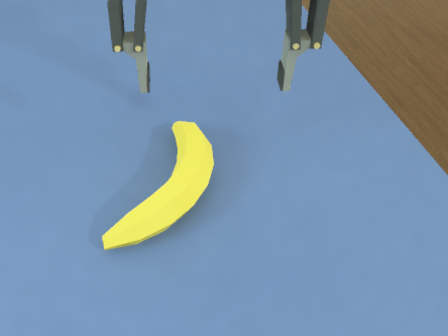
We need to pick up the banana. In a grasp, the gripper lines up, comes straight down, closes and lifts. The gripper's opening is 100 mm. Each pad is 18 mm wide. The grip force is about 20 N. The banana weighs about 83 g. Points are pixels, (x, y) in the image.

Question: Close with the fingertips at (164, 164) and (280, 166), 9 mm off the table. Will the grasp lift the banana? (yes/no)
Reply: yes
